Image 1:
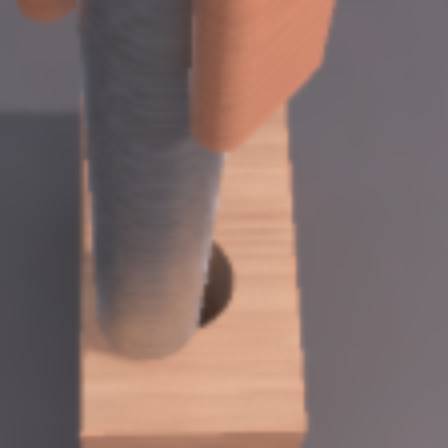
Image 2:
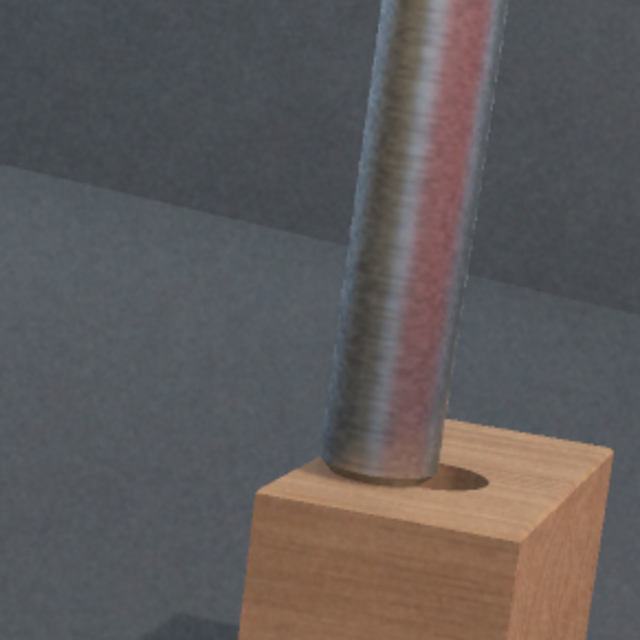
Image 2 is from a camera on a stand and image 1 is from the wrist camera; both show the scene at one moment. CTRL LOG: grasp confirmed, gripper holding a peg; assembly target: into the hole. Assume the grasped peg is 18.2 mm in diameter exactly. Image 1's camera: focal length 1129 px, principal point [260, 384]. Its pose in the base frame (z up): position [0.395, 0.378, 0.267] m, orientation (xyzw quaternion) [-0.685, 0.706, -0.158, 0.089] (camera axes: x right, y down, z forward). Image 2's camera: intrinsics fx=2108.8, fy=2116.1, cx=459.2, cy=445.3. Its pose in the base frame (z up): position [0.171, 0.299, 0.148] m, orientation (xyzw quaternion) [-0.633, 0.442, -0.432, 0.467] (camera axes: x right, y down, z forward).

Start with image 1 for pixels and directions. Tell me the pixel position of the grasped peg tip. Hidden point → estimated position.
[148, 316]
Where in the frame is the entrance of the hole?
[177, 279]
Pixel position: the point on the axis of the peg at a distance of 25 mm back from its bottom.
[151, 255]
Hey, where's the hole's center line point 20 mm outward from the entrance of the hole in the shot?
[180, 227]
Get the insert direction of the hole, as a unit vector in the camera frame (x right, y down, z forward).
[-0.09, 0.35, 0.93]
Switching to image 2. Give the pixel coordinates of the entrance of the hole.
[423, 474]
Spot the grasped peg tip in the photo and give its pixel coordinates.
[377, 473]
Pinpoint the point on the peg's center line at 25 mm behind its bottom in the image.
[400, 313]
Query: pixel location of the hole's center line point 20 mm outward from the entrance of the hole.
[440, 347]
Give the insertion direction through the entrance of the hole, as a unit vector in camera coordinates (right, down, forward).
[-0.13, 0.97, 0.19]
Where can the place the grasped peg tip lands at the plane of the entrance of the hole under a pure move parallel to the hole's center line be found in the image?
[376, 475]
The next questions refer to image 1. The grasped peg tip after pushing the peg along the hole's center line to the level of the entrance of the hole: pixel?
[148, 317]
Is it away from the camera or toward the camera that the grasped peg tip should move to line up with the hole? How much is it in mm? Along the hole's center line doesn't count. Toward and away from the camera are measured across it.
7.6 mm away
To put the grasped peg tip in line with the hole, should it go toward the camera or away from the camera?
away
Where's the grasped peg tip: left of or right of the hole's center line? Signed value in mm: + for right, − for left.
-5.2
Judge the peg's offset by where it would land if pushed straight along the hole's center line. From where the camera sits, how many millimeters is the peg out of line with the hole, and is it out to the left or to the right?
5.2 mm, to the left
